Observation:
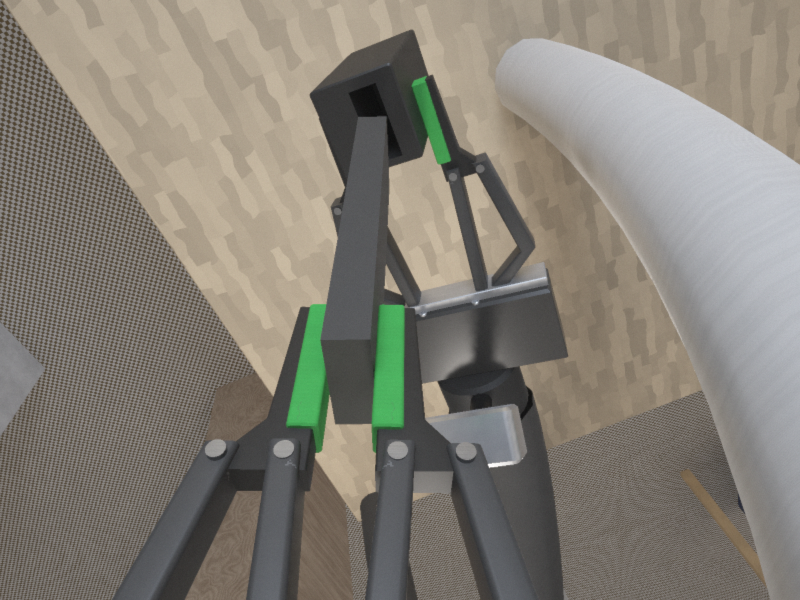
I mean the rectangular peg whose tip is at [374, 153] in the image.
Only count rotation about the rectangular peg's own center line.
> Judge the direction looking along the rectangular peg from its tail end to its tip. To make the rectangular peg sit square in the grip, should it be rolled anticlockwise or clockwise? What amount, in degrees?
2° clockwise
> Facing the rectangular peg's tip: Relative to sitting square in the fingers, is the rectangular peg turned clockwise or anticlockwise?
clockwise
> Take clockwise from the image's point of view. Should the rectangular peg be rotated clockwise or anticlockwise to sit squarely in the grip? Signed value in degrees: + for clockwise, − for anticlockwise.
2
